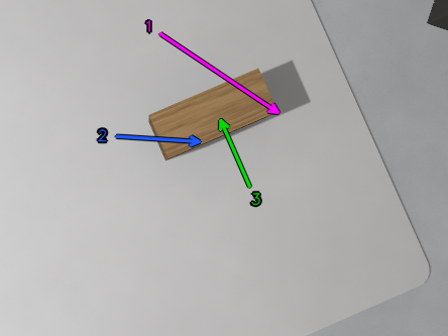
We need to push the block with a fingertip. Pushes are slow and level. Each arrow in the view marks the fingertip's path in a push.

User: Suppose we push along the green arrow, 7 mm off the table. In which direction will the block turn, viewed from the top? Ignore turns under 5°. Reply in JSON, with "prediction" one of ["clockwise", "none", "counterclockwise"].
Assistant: {"prediction": "counterclockwise"}
